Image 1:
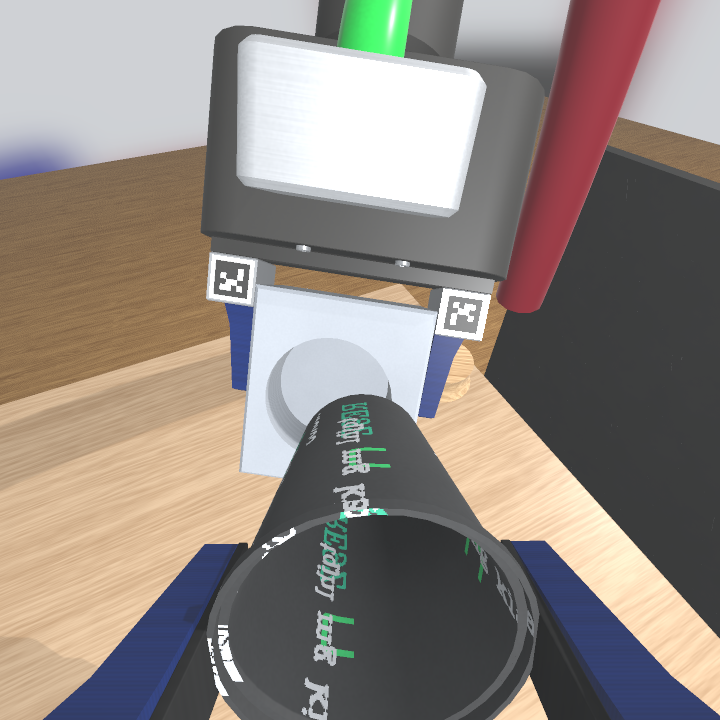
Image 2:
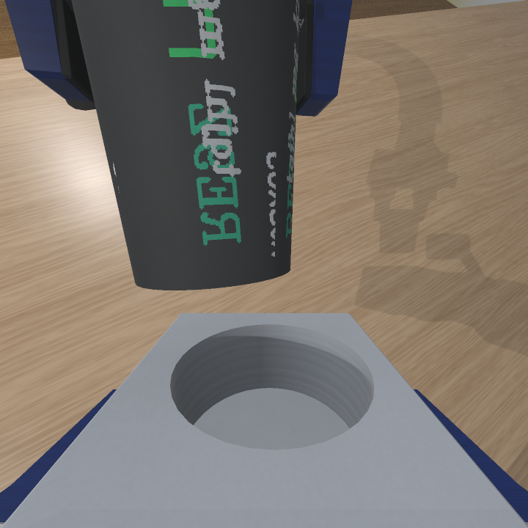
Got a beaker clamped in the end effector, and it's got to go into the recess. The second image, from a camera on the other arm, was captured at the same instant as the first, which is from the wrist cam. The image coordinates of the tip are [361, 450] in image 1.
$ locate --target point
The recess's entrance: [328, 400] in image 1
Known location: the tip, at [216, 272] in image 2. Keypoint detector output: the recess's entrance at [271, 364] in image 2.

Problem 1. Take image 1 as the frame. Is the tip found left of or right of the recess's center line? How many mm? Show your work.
Tip at [361, 450], recess at [328, 400]
Gap along the axis ≈ 21.0 mm
Pushed straight in, it lands at [362, 424]
Its miss has a component of 38.1 px right
Scale that way ≈ 2.75 px/mm
Offset = 38.1 / 2.75 = 13.9 mm
So: 13.9 mm right

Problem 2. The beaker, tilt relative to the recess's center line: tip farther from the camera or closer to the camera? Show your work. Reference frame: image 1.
Tip at [361, 450]
50 mm back along its center line: [372, 600]
If it were straight, that would be at [357, 584]
The difference has a component of 14.2 px farther from the camera
At about 5.04 px/mm, that's 14.2 / 5.04 = 2.8 mm
Its rear end leans asin(2.8 / 50) = 3° that way, so its tip points closer to the camera
So: Closer

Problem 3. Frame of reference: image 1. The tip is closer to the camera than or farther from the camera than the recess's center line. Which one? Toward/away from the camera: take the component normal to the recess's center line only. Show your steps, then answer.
Image 1: tip at [361, 450], recess at [328, 400]
Image 2: tip at [216, 272], recess at [271, 364]
Let g be the gap along the axis, d the offset away from image 1's camera, and s the offset to the right in image 1
s ≈ 13.9 mm
In image 1 it looks 11.1 mm out along the axis: 0.33 g + 0.93 d - 0.16 s = 11.1
In image 2 it looks 21.4 mm out along the axis: 0.85 g + 0.53 d = 21.4
Solving: g = 20.9 mm, d = 6.9 mm
So: Farther

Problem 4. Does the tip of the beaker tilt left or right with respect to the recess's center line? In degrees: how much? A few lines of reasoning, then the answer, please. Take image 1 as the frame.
Tip at [361, 450]
50 mm back along its center line: [372, 600]
If it were straight, that would be at [357, 584]
The difference has a component of 18.2 px right
At about 5.87 px/mm, that's 18.2 / 5.87 = 3.1 mm
Its rear end leans asin(3.1 / 50) = 4° that way, so its tip points left
So: 4° left
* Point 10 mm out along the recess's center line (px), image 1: [325, 410]
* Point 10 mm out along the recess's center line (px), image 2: [271, 325]
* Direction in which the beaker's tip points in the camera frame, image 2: [0.06, 0.99, 0.13]
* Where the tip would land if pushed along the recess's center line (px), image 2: [219, 348]
